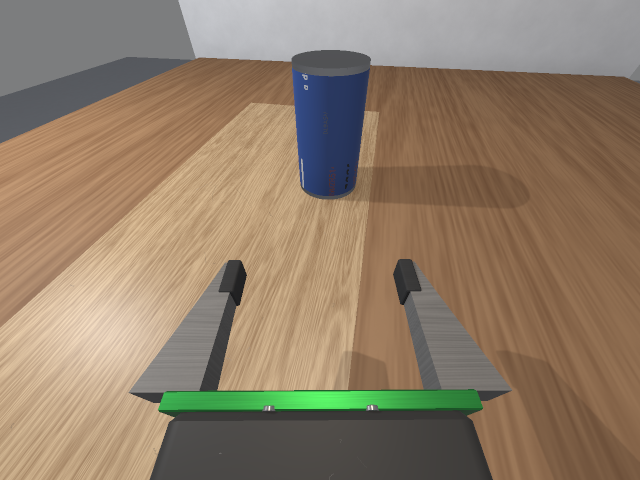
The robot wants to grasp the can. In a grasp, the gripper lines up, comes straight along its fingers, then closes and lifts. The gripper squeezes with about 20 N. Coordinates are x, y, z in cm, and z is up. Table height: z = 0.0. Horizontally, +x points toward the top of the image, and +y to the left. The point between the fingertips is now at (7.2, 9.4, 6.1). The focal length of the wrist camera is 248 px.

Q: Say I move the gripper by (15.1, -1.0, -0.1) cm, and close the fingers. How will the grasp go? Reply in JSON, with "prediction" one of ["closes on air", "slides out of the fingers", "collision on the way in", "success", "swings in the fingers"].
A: {"prediction": "slides out of the fingers"}
